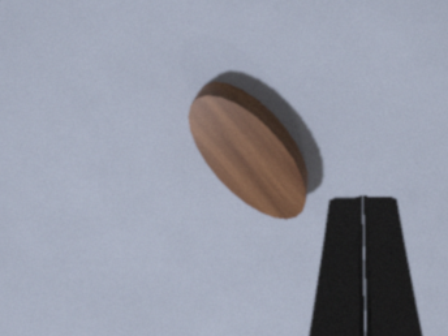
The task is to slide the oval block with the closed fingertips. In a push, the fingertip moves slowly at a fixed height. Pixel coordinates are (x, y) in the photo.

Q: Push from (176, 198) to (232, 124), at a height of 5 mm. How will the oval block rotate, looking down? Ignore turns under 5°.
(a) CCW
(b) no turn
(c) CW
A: c

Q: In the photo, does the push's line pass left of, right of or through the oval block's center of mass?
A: Left of it
